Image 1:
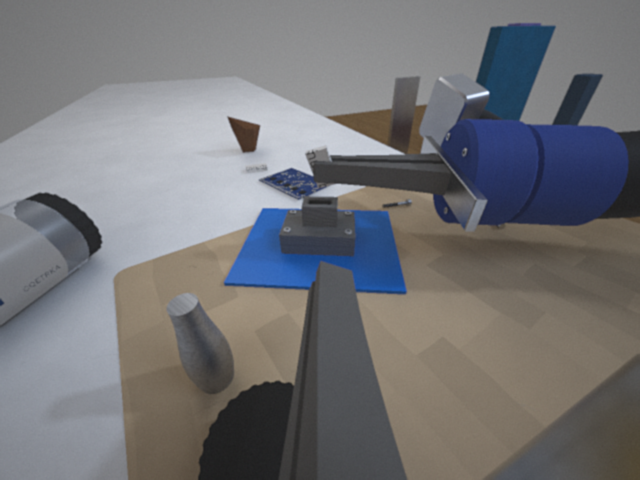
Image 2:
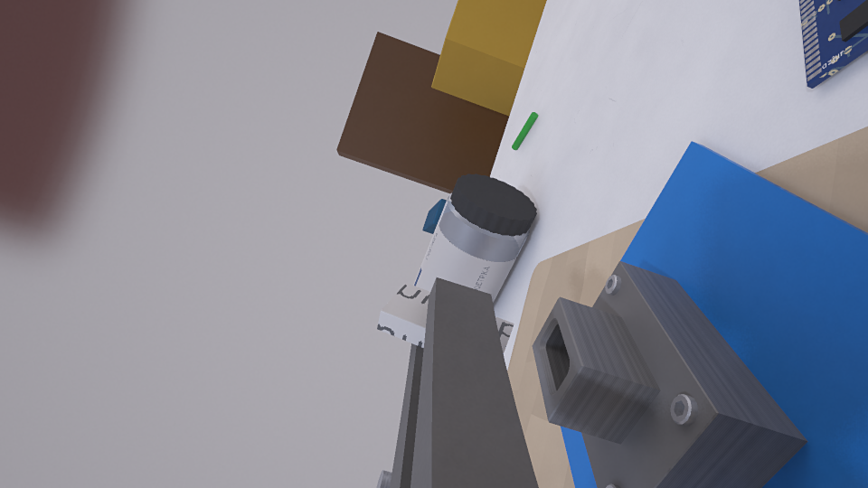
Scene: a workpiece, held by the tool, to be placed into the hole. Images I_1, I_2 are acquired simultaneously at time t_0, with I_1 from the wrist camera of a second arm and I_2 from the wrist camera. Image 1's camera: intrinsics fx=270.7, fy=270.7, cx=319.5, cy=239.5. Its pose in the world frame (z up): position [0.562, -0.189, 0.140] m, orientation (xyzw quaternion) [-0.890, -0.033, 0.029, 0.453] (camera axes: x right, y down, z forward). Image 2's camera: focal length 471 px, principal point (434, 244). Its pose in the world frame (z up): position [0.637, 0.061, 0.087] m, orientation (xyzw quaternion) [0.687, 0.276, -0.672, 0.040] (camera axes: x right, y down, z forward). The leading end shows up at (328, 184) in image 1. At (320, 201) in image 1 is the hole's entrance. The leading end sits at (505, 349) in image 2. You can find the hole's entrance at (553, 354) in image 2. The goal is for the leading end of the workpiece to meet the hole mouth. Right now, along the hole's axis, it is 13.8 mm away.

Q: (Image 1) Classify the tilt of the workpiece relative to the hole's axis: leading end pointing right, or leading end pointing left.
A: right
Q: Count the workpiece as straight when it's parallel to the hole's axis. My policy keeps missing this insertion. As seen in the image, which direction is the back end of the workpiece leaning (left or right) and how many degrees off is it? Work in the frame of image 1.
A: Left, 17 degrees
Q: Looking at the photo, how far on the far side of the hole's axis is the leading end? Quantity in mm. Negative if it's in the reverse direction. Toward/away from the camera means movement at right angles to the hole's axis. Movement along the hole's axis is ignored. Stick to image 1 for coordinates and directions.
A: 1.0
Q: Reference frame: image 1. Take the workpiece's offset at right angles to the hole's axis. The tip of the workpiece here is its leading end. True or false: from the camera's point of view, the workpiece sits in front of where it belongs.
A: False
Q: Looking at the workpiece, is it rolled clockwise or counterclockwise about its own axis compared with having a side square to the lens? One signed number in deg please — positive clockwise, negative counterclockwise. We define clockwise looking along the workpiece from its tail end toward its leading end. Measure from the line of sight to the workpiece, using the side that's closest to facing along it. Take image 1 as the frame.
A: 12
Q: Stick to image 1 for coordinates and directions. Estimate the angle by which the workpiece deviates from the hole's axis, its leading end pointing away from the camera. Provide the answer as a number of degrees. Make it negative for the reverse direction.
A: 6
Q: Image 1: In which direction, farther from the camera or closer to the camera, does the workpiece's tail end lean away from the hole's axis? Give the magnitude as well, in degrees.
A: 6° closer
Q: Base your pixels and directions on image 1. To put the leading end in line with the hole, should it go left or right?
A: left
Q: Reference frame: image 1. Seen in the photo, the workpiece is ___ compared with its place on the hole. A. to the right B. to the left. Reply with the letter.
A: A
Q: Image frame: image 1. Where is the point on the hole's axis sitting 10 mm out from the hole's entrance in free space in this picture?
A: (319, 189)
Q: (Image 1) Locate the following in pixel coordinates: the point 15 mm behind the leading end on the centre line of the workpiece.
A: (321, 166)
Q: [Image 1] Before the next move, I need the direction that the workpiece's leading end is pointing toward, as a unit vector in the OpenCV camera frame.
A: [0.32, 0.71, 0.63]
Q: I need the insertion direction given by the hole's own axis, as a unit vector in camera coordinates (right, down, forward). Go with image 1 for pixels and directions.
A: [0.02, 0.81, 0.59]
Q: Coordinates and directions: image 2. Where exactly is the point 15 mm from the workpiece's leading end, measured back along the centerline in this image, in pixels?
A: (444, 325)
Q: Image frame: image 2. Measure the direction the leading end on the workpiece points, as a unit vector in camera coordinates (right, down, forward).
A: [0.92, 0.33, -0.22]
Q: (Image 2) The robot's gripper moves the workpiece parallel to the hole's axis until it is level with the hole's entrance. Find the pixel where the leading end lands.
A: (560, 366)
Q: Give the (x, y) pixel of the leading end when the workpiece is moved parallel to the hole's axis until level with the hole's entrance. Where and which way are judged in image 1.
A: (328, 200)
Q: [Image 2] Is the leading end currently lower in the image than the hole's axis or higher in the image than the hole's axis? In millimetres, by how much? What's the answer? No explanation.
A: 2.2 mm lower
